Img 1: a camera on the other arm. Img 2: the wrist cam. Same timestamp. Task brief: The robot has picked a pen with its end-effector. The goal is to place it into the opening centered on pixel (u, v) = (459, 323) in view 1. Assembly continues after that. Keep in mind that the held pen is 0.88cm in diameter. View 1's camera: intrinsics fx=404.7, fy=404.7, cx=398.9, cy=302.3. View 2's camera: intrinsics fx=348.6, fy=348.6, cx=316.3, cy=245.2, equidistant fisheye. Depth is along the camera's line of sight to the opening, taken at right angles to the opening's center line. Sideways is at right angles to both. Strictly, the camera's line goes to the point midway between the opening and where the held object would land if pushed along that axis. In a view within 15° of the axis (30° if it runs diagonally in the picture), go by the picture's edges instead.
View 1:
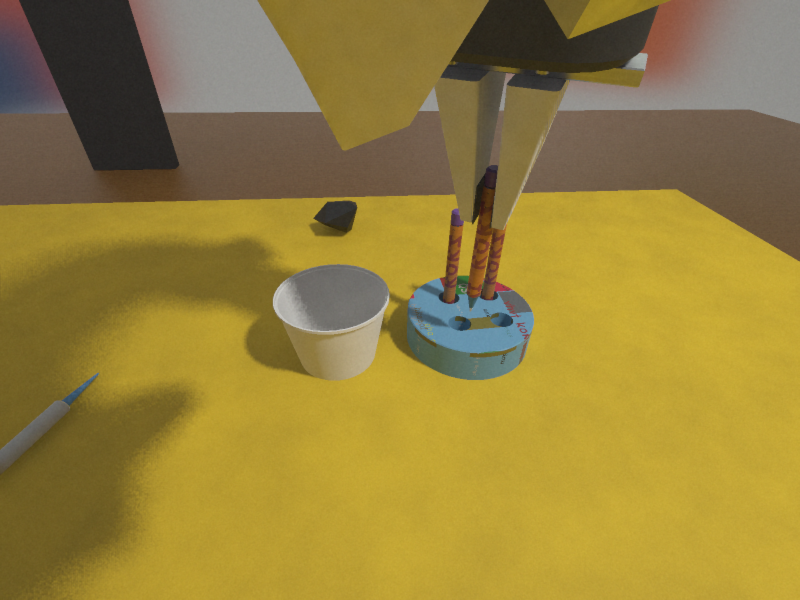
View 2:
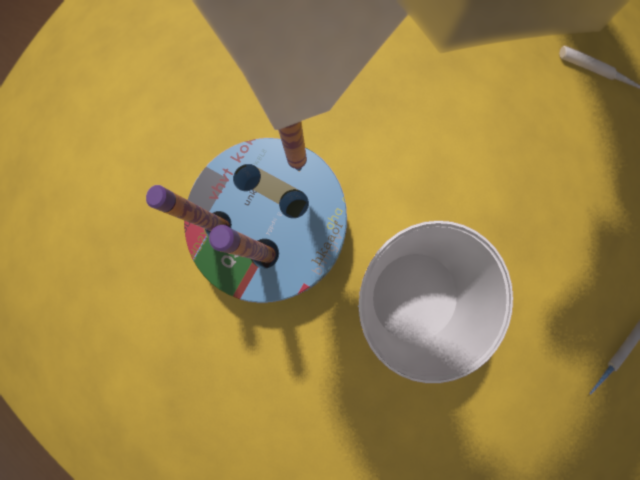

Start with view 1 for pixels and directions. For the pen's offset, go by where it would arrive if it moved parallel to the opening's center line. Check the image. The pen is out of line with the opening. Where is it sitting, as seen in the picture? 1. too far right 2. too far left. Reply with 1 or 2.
1
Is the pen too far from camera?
No
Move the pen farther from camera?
Yes
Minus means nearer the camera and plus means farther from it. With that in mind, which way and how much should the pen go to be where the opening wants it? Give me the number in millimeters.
+11 mm
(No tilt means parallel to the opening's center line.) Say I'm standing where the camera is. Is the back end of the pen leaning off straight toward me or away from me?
Toward
